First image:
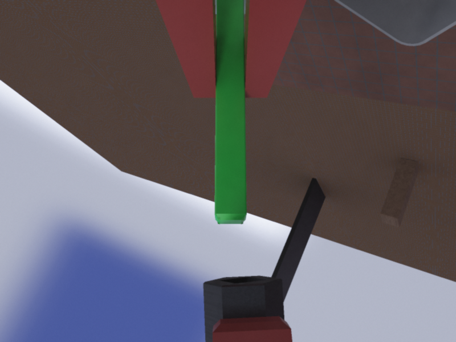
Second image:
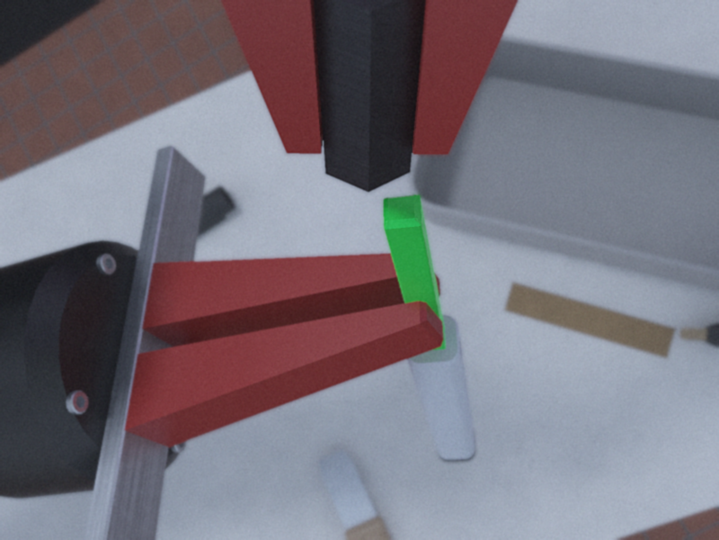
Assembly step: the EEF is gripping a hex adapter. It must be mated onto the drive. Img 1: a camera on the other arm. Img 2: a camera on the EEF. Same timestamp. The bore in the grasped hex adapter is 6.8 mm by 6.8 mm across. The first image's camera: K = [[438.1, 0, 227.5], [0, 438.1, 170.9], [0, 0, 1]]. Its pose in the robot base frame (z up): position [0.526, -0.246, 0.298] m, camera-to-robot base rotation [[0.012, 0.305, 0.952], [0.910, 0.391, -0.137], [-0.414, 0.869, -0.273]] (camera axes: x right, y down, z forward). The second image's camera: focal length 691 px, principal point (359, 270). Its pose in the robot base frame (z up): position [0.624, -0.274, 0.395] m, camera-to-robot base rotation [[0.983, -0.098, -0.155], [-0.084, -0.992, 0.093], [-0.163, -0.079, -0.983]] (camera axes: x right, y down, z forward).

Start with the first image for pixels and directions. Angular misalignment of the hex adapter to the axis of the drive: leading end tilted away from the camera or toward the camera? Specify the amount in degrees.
Toward, 11 degrees
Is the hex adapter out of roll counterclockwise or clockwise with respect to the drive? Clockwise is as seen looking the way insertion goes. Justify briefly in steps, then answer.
Across its leading end, its midline runs from (211, 283) to (270, 276)
Matched to the drive, that would run from (208, 281) to (276, 278)
So it's rolled about 28° clockwise
=> Clockwise
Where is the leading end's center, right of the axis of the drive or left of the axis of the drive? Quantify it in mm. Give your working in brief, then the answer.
Leading end at (242, 280), drive at (230, 222)
Gap along the axis ≈ 11.7 mm
Pushed straight on, it lands at (241, 218)
Its miss has a component of 11.3 px right
Scale that way ≈ 5.05 px/mm
Offset = 11.3 / 5.05 = 2.2 mm
=> Right, 2.2 mm
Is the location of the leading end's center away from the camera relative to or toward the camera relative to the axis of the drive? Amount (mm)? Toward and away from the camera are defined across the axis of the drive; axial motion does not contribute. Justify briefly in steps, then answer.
The first image: leading end at (242, 280), drive at (230, 222)
The second image: leading end at (367, 155), drive at (401, 208)
Let g be the gap along the axis, d the offset away from the first image's camera, and s the offset to the right in the first image
s ≈ 2.2 mm
In the first image it looks 10.7 mm out along the axis: 0.98 g + 0.19 d = 10.7
In the second image it looks -3.2 mm across the axis (right is positive): 0.99 d + 0.14 s = -3.2
Solving: g = 11.6 mm, d = -3.5 mm
=> Toward, 3.5 mm
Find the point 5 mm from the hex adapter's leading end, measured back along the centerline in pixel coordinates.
(243, 307)
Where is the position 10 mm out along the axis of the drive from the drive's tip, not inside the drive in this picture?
(230, 272)
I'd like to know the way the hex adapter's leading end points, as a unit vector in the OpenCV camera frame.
[-0.05, -0.99, 0.13]
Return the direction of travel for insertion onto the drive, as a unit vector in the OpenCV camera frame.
[0.00, -0.95, 0.30]
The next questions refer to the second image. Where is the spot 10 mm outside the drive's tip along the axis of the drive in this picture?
(392, 171)
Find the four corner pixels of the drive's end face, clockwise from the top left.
(385, 196), (416, 193), (417, 219), (385, 223)
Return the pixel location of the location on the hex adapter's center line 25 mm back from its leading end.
(368, 18)
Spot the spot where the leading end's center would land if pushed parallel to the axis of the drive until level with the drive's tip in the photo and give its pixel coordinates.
(379, 199)
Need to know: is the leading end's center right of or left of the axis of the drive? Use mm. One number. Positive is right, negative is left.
-3.2
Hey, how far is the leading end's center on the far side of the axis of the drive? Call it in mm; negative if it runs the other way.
+2.8
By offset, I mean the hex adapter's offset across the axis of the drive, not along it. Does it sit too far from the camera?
Yes.
